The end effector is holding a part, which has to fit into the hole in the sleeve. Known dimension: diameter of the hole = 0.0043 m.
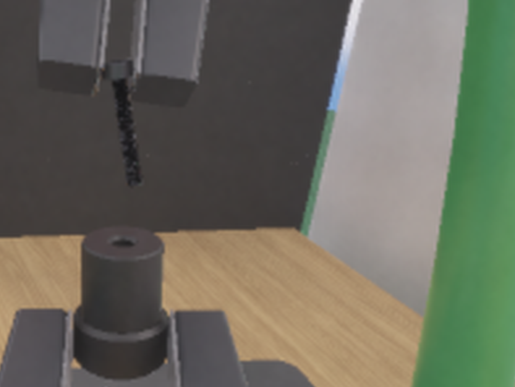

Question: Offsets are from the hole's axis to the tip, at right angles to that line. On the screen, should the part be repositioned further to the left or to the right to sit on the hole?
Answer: It should be repositioned further to the left.
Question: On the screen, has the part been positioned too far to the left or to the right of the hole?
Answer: It has been positioned too far to the right.
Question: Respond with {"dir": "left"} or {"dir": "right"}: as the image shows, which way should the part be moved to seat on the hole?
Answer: {"dir": "left"}
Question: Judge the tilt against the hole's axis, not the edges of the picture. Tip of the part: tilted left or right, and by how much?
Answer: Right by 10°
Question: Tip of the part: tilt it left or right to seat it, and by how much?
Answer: Left by 10°
